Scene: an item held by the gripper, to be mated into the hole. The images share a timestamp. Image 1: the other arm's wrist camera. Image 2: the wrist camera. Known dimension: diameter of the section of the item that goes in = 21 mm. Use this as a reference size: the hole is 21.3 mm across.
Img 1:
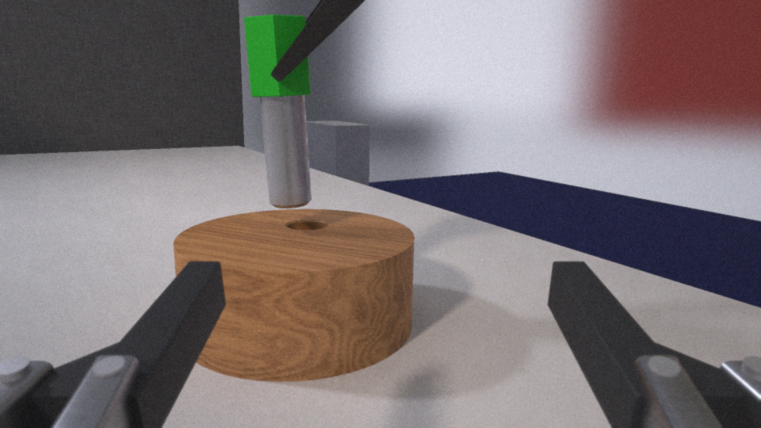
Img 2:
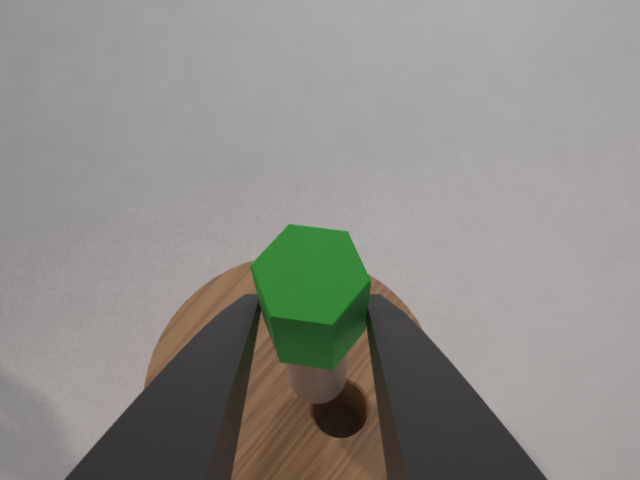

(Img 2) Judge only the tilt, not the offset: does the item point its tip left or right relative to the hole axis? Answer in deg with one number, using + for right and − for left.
1

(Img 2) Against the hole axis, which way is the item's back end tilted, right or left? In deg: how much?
Left, 1 degree

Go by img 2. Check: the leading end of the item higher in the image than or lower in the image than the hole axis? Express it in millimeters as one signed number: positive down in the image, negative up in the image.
-9.2

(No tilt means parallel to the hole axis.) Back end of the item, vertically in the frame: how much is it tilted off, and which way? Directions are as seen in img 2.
3°, up

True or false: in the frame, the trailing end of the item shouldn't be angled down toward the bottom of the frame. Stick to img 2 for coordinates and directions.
False
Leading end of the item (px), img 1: (290, 204)
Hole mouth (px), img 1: (307, 224)
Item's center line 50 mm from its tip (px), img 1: (282, 102)
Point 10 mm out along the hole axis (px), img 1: (307, 205)
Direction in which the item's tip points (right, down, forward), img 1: [0.03, 0.97, 0.25]
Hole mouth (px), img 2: (340, 408)
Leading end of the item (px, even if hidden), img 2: (317, 376)
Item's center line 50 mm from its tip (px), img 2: (314, 327)
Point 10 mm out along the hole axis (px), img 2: (341, 403)
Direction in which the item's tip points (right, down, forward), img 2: [0.02, 0.48, 0.88]
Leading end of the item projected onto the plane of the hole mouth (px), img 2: (317, 384)
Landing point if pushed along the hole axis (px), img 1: (291, 229)
